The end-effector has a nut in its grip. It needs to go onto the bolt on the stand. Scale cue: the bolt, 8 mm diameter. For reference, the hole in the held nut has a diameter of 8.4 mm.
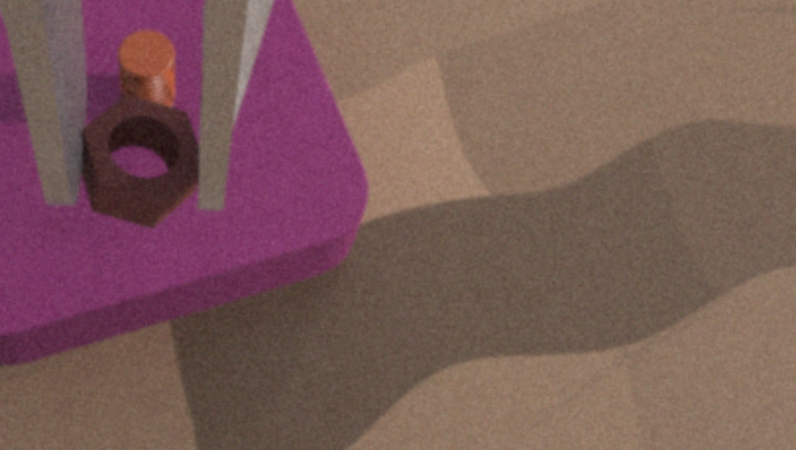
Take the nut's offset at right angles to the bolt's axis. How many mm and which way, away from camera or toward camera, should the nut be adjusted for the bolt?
22.4 mm away from the camera.
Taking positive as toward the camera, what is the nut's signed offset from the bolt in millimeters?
+22.4 mm
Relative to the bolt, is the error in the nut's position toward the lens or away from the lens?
Toward the lens
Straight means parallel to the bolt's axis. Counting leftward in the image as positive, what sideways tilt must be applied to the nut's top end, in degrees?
10.5°
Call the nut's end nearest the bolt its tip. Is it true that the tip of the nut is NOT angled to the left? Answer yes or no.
no
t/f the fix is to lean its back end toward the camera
true
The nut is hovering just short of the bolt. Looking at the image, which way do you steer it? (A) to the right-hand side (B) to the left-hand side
A
